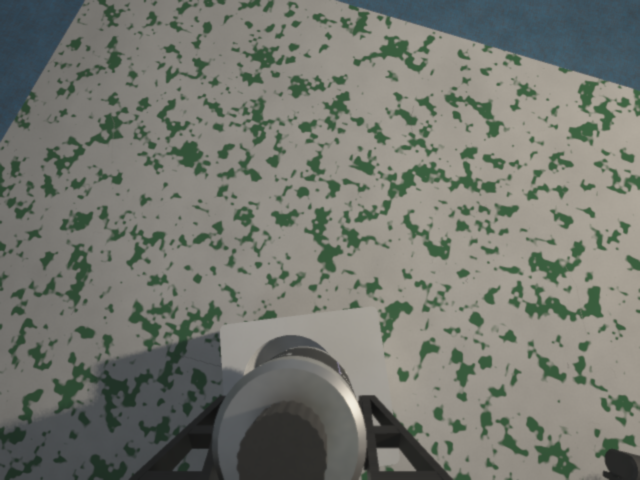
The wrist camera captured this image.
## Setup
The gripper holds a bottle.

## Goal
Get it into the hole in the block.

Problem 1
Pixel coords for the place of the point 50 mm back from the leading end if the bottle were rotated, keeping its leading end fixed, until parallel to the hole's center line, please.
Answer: (291, 435)

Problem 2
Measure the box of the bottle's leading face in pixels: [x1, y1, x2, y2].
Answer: [261, 351, 347, 443]

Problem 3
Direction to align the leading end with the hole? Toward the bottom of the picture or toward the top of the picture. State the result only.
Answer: up

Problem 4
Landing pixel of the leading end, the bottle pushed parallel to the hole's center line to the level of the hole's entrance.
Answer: (307, 386)

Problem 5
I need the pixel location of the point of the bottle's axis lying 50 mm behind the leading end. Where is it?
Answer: (291, 433)

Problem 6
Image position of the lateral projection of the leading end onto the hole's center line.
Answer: (285, 394)

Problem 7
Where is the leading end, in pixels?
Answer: (304, 396)

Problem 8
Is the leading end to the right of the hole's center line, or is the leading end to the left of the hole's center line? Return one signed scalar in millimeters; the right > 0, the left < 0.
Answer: 7

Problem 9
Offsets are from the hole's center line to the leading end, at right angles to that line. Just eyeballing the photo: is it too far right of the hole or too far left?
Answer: It's too far right.

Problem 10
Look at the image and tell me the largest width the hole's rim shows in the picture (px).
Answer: 103 px

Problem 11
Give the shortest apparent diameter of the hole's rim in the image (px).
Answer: 97 px
